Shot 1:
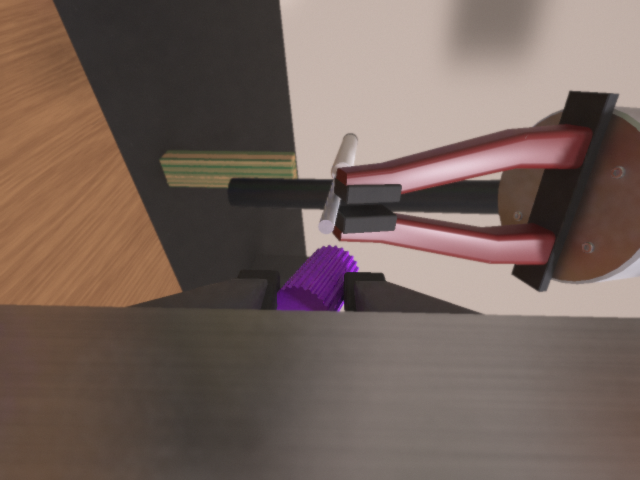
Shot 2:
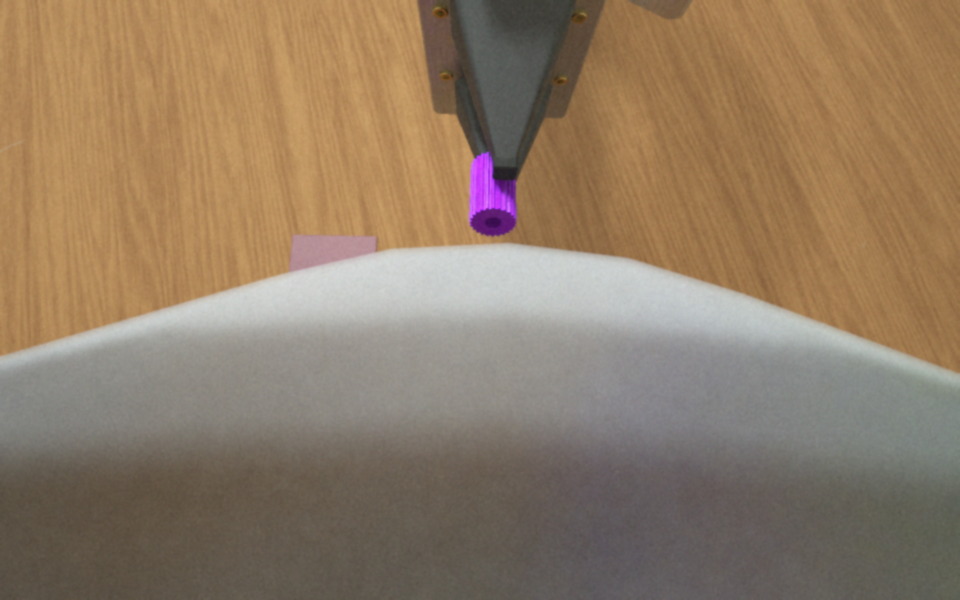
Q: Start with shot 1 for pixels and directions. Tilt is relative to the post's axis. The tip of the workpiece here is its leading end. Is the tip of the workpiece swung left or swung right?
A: It's swung right.
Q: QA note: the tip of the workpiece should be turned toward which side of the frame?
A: Left
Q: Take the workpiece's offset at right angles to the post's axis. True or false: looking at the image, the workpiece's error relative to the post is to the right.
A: True
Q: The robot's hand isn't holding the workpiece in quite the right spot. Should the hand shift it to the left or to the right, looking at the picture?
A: It should shift it to the left.
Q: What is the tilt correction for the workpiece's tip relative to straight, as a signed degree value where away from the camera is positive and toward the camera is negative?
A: +3°
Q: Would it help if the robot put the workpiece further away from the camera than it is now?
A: No
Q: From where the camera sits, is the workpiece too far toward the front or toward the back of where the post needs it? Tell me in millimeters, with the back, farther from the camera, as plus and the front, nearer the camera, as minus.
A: +3 mm
